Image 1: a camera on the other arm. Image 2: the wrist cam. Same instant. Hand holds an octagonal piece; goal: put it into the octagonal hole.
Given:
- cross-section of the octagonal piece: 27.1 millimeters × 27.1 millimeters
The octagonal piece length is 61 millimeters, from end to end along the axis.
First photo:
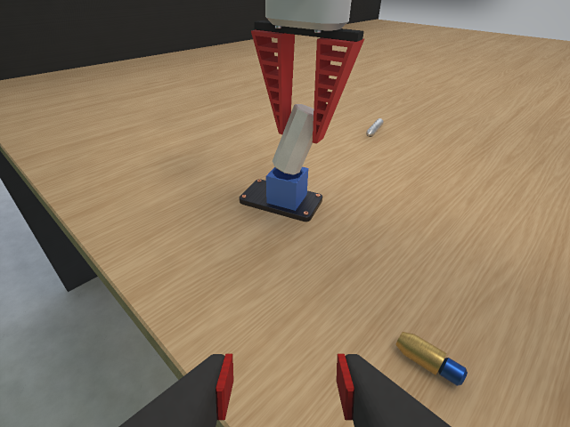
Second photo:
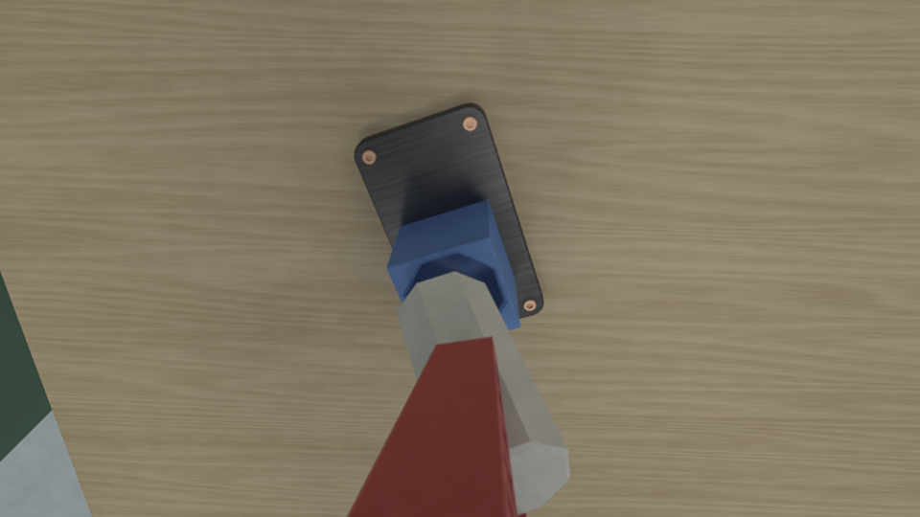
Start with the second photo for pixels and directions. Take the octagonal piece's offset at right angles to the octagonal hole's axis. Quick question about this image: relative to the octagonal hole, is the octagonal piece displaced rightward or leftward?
It's displaced leftward.

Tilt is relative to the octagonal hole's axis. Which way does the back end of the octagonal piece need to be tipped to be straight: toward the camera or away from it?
The back end needs to be tipped toward the camera.

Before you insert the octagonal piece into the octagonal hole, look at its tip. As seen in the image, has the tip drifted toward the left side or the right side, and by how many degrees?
The left side, 18.7 degrees

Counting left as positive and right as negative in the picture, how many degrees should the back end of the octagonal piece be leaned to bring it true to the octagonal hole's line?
18.7°
